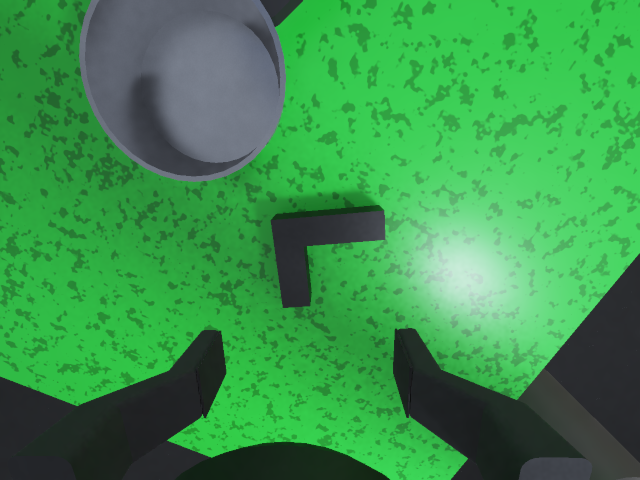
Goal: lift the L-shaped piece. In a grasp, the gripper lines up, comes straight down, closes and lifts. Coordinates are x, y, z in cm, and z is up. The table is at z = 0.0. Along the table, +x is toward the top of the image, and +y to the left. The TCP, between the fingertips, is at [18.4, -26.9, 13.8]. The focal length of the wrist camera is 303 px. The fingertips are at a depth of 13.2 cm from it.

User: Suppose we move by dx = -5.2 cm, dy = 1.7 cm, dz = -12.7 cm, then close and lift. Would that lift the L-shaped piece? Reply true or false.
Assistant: false

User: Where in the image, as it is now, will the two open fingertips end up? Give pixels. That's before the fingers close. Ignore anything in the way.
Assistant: [256, 312] and [340, 311]
